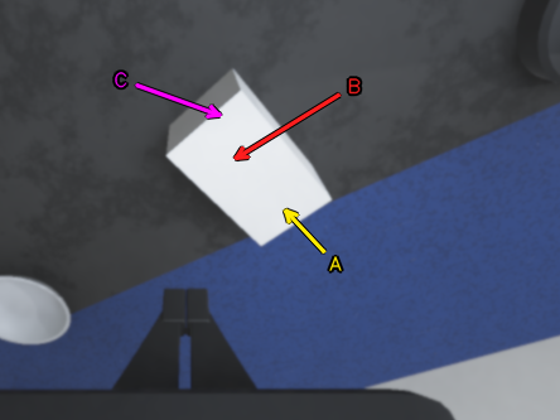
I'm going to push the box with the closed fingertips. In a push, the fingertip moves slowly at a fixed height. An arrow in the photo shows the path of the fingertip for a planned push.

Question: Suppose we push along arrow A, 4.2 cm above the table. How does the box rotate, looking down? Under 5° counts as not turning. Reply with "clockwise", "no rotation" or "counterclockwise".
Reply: no rotation
